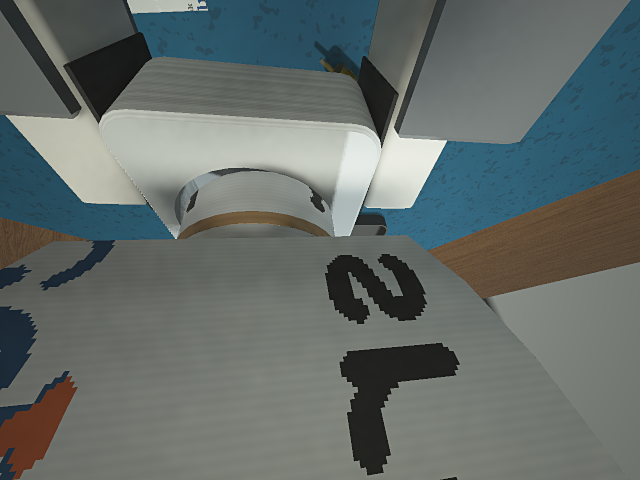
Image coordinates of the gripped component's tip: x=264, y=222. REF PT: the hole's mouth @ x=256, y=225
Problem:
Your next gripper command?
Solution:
Shift the gripped component 2 mm to the left and 3 mm further from the camera. Then guide it straight in.
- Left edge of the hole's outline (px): x=176, y=218
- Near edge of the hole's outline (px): x=259, y=169
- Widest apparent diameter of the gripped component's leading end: 137 px
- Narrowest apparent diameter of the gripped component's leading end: 83 px
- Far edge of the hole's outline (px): x=254, y=259
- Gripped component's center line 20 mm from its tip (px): x=260, y=316
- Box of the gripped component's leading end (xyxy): [191, 171, 328, 254]
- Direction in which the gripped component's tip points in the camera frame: [-0.09, -0.84, 0.53]
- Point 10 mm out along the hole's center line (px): x=252, y=264
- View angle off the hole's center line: 53°
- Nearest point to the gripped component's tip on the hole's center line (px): x=255, y=231
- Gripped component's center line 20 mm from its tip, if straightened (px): x=257, y=315
